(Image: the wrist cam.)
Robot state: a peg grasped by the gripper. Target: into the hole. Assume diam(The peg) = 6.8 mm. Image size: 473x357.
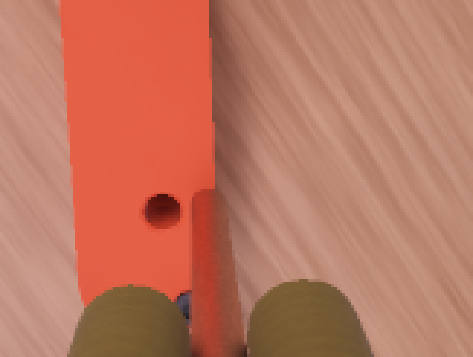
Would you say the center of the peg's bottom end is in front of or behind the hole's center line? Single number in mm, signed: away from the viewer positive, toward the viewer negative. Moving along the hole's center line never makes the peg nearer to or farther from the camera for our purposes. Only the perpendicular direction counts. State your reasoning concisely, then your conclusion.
Tip at [208, 205], hole at [162, 213]
Gap along the axis ≈ 1.7 mm
Pushed straight in, it lands at [208, 202]
Its miss has a component of 13.9 px toward the viewer
Scale that way ≈ 5.12 px/mm
Offset = 13.9 / 5.12 = 2.7 mm
Final answer: -2.7
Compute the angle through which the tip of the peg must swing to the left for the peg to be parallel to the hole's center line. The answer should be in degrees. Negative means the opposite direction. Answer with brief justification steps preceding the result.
Tip at [208, 205]
50 mm back along its center line: [216, 325]
If it were straight, that would be at [209, 326]
The difference has a component of 7.0 px to the right
At about 7.9 px/mm, that's 7.0 / 7.9 = 0.9 mm
Its tail end leans asin(0.9 / 50) = 1° that way, so its tip points to the left
Final answer: -1
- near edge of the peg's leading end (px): [209, 188]
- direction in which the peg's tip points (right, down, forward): [-0.04, -0.19, 0.98]
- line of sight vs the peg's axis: 18°
